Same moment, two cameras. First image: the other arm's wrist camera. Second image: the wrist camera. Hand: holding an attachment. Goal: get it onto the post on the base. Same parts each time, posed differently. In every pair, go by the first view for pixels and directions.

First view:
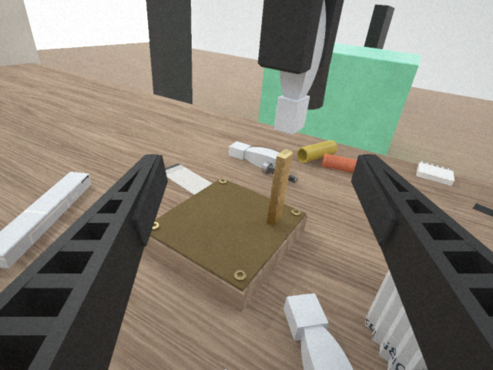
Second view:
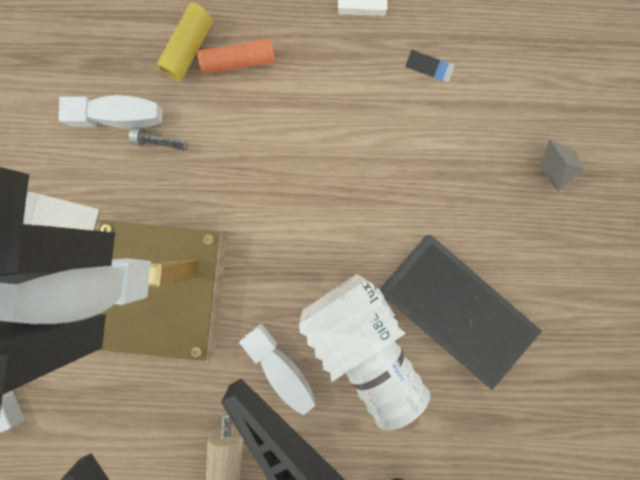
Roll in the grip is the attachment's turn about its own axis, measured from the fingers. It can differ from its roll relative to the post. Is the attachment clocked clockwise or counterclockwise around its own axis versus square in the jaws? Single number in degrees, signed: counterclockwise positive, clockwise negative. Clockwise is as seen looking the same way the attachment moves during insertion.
0

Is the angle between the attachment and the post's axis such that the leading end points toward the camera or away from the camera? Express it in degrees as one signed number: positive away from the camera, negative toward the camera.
0
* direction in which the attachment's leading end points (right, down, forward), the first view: [-0.08, 0.85, 0.52]

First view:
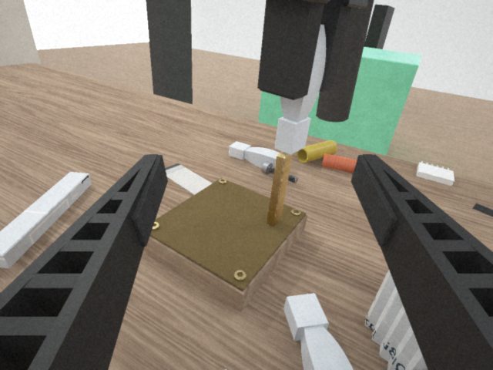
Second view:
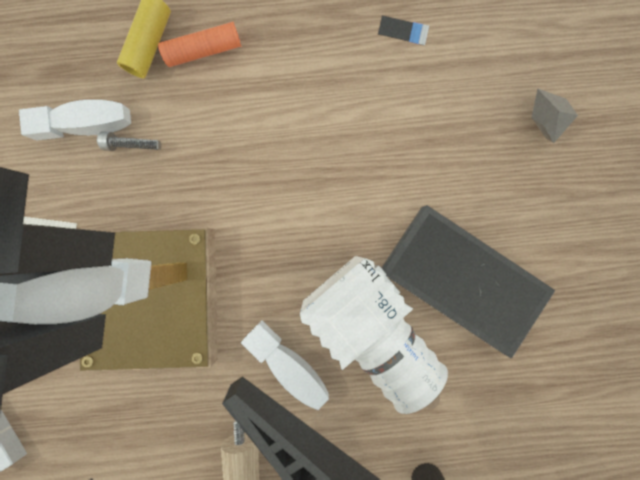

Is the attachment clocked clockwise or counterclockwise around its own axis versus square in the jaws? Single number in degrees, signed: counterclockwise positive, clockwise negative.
0

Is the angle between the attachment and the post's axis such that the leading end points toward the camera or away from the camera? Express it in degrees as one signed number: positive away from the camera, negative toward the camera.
0
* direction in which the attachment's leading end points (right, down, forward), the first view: [-0.08, 0.85, 0.52]

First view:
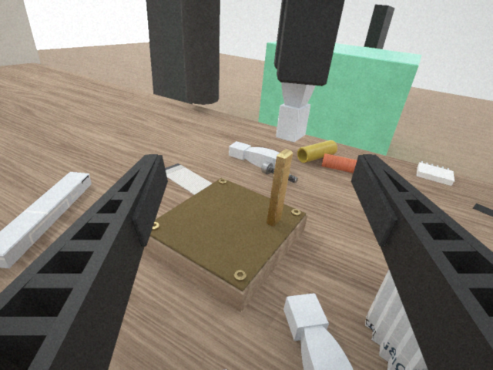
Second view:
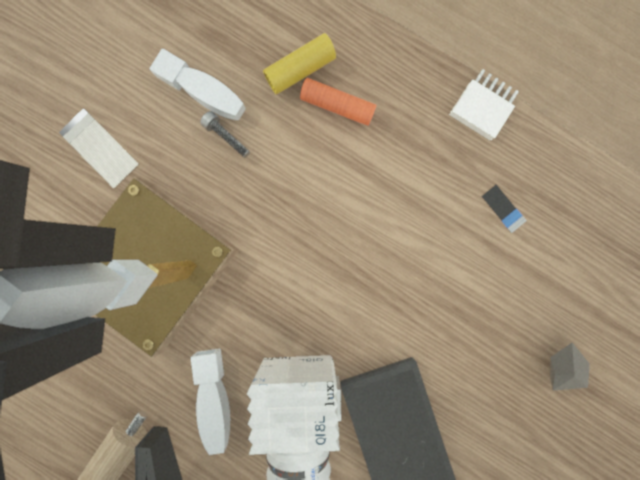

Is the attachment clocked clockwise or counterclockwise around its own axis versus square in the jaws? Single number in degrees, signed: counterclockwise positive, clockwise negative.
-30

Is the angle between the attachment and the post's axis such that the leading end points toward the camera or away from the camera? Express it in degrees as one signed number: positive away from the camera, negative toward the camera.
-2
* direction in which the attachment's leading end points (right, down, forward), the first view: [-0.08, 0.87, 0.49]
